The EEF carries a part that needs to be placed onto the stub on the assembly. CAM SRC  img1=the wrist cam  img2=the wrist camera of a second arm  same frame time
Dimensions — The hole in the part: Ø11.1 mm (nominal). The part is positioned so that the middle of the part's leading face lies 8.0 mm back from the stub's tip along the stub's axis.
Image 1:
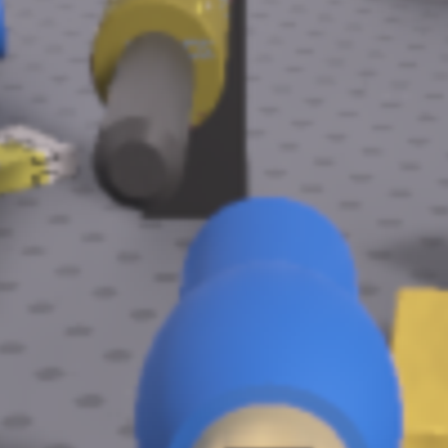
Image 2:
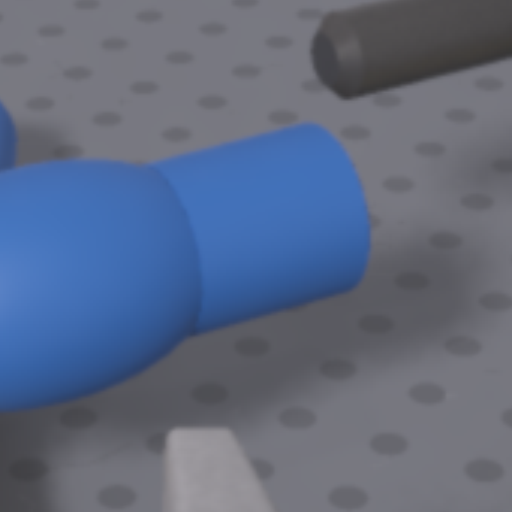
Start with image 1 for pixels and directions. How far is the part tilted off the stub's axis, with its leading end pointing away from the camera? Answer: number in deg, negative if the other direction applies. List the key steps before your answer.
Leading end at (268, 283)
30 mm back along its center line: (268, 395)
If it were straight, that would be at (268, 395)
The difference has a component of 0.0 px towards the camera
At about 9.71 px/mm, that's 0.0 / 9.71 = 0.0 mm
Its rear end leans asin(0.0 / 30) = 0° that way
Final answer: 0
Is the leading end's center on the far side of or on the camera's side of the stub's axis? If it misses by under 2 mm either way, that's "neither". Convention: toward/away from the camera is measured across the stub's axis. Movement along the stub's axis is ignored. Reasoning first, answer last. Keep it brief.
Image 1: leading end at (268, 283), stub at (137, 169)
Image 2: leading end at (326, 207), stub at (324, 59)
Let g be the gap along the axis, d the offset away from image 1's camera, and s the offset to the right in image 1
s ≈ 15.7 mm
In image 1 it looks 8.3 mm out along the axis: 0.3 g + 0.95 d - 0.12 s = 8.3
In image 2 it looks 3.3 mm out along the axis: 0.88 g + 0.27 d - 0.38 s = 3.3
Solving: g = 8.0 mm, d = 8.2 mm
Final answer: Far side
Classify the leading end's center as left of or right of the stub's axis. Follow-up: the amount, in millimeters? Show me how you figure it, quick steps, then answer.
Leading end at (268, 283), stub at (137, 169)
Gap along the axis ≈ 8.0 mm
Pushed straight on, it lands at (268, 258)
Its miss has a component of 139.3 px right
Scale that way ≈ 8.87 px/mm
Offset = 139.3 / 8.87 = 15.7 mm
Final answer: Right, 15.7 mm
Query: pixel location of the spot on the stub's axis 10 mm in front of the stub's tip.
(131, 198)
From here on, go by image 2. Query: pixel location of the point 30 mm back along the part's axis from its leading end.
(83, 274)
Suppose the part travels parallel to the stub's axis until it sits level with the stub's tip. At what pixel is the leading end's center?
(387, 191)
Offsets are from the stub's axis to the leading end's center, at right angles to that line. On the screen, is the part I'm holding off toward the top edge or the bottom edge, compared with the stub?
bottom
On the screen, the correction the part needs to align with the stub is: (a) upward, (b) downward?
(a) upward
